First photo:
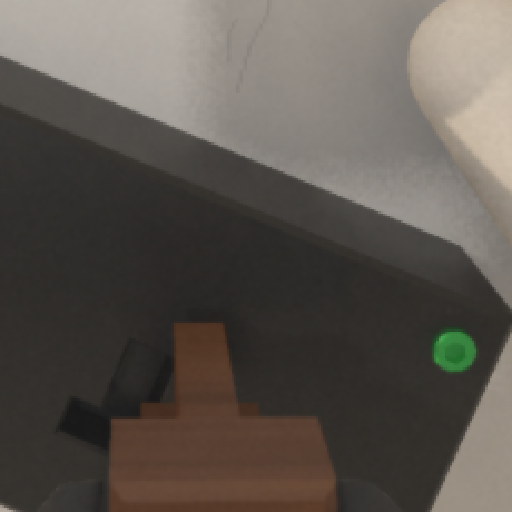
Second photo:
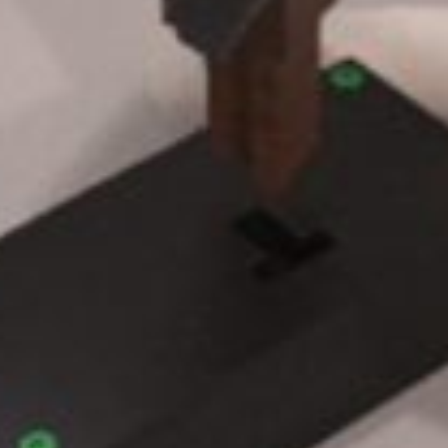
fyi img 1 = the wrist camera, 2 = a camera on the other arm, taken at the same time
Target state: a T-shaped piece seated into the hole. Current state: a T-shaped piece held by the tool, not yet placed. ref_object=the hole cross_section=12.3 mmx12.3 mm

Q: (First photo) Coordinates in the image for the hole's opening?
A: (133, 403)

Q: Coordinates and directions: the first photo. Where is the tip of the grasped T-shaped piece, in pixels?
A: (198, 376)

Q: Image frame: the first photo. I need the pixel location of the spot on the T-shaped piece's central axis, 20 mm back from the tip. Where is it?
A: (211, 483)

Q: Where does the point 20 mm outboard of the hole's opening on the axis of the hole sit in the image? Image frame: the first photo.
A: (132, 509)

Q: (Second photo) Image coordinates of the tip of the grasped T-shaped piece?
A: (258, 158)

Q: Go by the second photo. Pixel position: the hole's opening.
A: (273, 235)

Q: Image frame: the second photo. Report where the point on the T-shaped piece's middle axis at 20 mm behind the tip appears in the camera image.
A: (256, 37)

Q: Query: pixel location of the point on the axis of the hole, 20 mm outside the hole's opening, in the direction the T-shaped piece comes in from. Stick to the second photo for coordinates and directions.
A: (272, 118)

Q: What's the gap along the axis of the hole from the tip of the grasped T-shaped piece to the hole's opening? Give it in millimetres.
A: 6.1 mm

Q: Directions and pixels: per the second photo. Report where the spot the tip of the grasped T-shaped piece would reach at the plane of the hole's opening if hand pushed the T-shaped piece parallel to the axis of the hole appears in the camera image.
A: (258, 192)

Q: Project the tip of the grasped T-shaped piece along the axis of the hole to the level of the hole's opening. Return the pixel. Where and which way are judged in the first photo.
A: (195, 350)

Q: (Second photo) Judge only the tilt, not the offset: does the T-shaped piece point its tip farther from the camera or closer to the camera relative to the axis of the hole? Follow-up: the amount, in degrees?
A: 0 degrees

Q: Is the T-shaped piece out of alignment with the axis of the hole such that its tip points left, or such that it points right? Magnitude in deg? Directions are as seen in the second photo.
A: 0 degrees

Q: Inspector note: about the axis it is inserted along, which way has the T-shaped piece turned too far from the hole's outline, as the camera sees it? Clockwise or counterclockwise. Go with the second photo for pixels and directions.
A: counterclockwise

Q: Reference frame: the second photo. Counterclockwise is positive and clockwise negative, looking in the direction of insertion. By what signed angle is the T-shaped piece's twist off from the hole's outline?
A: +24°

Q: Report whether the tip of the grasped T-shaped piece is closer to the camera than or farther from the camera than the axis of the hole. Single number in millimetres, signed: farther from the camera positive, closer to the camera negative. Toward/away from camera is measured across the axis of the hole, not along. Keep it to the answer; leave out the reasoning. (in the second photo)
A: 8.7

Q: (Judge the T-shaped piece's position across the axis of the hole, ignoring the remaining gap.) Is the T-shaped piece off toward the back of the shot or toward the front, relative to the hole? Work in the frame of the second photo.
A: Toward the back
